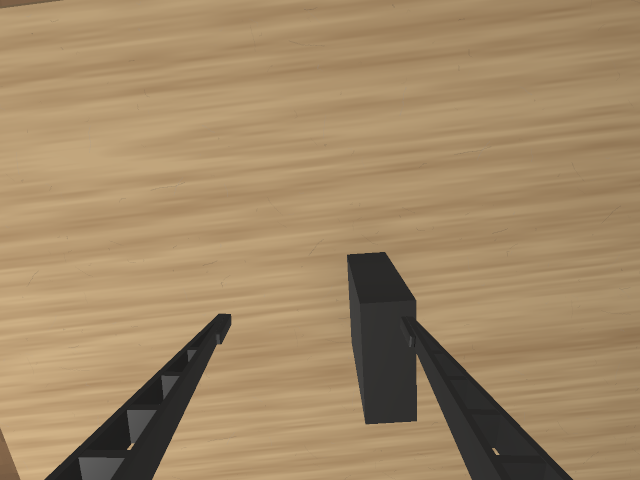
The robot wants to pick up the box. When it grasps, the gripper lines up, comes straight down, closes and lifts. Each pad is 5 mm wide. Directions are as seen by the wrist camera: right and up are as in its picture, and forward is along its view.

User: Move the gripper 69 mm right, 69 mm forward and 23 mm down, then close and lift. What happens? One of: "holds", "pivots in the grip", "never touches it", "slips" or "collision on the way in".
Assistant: collision on the way in

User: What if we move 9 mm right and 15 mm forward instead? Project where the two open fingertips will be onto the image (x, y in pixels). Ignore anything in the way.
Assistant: [260, 311] and [412, 313]

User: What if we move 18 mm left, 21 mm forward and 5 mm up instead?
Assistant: [203, 297] and [350, 299]
